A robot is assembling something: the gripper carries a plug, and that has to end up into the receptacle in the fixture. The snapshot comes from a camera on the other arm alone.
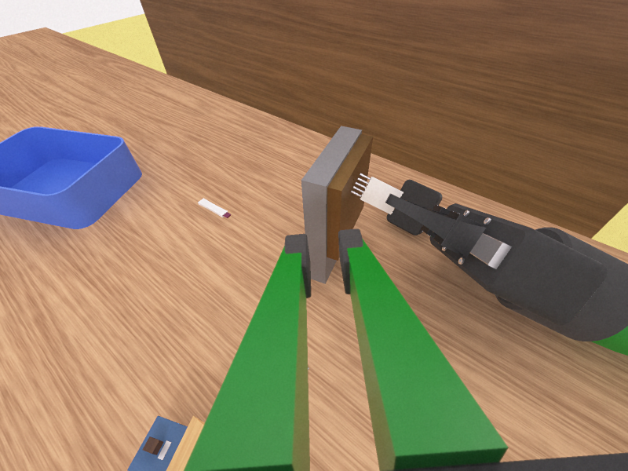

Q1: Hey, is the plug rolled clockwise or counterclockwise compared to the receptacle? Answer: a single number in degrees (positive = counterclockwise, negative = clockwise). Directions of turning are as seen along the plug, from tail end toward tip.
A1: -38.3
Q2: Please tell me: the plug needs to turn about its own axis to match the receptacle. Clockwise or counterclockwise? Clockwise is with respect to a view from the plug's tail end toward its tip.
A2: Counterclockwise
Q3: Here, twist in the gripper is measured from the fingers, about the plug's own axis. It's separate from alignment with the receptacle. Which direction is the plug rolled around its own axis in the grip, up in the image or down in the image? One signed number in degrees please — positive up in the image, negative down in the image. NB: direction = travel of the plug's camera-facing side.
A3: 0.0
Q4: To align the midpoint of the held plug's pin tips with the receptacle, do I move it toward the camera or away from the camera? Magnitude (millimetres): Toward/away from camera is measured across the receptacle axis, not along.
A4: Can't tell exactly from this view: probably between 6.0 mm toward and 9.0 mm away. I'd look again from closer, or from another side.
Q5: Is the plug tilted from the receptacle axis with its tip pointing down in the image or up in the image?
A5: Up
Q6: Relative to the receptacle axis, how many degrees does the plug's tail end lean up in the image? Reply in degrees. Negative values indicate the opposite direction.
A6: -12.1
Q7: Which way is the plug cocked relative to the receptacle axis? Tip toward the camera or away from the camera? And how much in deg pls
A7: 16.5° toward
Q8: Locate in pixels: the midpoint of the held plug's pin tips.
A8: (355, 182)
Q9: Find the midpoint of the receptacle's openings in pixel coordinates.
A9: (352, 187)
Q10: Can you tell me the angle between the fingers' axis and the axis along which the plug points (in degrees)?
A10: 0.0
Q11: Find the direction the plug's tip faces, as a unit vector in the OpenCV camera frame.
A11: [-0.90, -0.44, -0.05]
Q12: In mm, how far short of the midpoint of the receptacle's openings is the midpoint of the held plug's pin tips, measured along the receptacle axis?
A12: 1.9 mm
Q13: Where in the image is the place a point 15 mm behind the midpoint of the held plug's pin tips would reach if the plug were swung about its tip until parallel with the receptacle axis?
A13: (375, 187)
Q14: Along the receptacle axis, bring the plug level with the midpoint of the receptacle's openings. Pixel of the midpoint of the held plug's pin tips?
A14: (353, 182)
